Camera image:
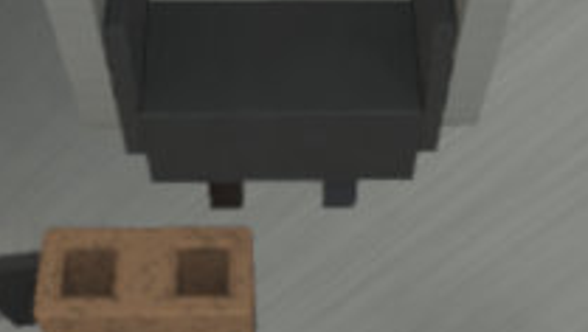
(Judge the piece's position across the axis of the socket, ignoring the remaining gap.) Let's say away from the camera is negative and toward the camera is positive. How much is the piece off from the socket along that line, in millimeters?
-6.2 mm
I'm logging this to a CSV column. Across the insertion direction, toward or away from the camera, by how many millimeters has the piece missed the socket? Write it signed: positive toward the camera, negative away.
-6.2
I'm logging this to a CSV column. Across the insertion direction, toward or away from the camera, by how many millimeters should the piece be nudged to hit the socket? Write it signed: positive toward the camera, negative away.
6.2
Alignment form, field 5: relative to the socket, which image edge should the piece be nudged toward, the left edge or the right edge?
Left edge
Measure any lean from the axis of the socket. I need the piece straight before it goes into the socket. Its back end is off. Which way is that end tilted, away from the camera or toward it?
Toward the camera.
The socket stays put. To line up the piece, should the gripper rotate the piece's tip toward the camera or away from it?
Rotate the tip 2° toward the camera.
